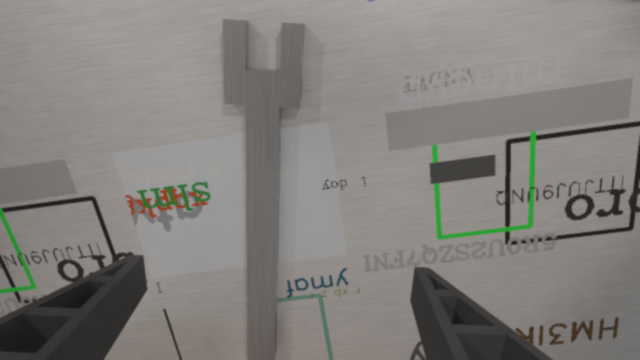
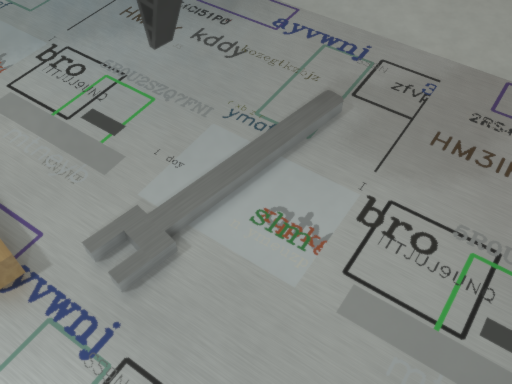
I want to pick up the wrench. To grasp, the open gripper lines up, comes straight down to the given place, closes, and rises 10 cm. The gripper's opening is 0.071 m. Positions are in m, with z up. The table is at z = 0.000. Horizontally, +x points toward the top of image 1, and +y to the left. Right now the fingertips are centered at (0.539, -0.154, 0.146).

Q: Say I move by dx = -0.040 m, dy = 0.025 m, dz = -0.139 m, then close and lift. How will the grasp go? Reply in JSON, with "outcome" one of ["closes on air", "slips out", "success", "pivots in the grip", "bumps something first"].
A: {"outcome": "success"}

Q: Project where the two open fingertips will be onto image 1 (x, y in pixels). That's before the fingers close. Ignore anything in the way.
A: (207, 203) and (322, 208)

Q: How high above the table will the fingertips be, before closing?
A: 0.007 m
